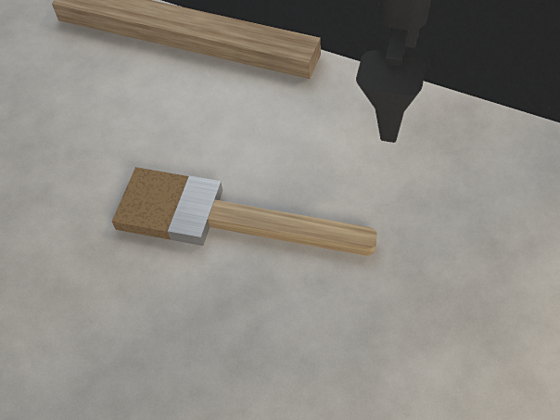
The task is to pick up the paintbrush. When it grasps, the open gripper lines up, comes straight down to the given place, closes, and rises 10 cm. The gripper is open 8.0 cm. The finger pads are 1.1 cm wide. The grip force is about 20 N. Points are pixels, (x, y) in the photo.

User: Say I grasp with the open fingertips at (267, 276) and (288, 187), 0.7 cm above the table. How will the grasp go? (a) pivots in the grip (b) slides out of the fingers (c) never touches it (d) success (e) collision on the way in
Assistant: d
